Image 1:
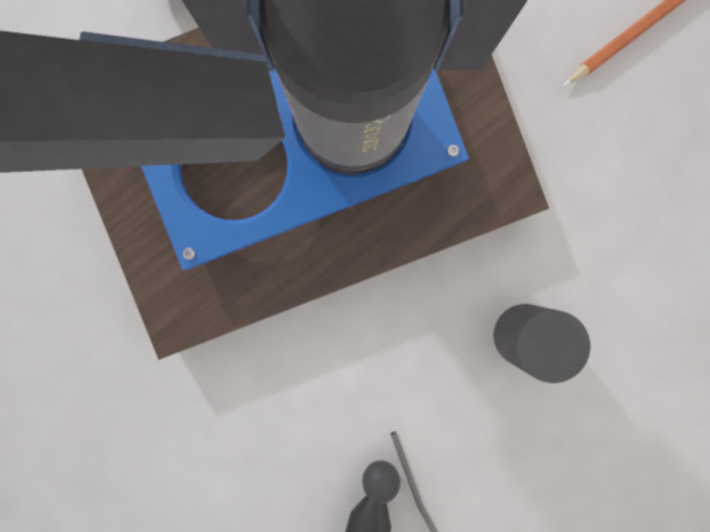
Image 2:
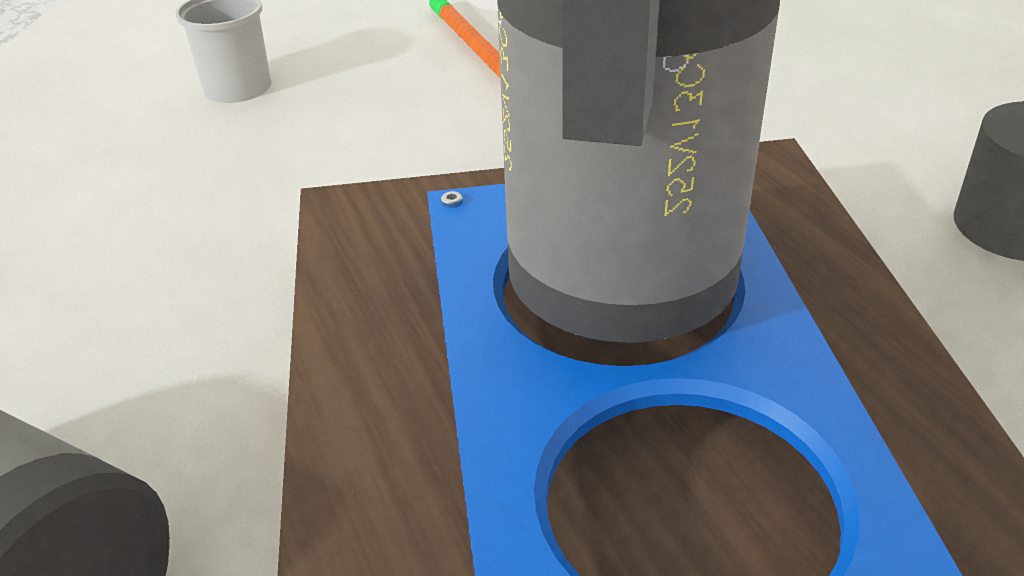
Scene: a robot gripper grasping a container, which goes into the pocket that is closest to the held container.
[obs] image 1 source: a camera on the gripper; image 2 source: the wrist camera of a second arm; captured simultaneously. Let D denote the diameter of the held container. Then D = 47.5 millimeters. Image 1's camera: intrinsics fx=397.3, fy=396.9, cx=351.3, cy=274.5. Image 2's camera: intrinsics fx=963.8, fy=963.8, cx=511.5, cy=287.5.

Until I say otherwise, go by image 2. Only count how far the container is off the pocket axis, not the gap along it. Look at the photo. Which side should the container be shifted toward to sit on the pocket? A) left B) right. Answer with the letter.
A

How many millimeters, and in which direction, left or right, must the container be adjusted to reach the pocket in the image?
0.9 mm, left
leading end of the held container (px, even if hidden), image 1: x=352, y=117
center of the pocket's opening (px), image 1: x=352, y=116
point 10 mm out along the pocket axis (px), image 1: x=352, y=107
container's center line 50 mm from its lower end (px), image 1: x=353, y=56
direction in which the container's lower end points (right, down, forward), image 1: [0.00, -0.03, 1.00]
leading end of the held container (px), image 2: x=622, y=273
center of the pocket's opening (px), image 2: x=617, y=279
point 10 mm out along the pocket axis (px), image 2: x=619, y=241
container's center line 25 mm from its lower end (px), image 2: x=627, y=171
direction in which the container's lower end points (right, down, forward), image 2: [0.03, 0.78, 0.63]
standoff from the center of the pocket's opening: 1.7 mm
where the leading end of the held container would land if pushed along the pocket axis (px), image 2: x=621, y=279
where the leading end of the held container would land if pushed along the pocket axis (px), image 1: x=352, y=118
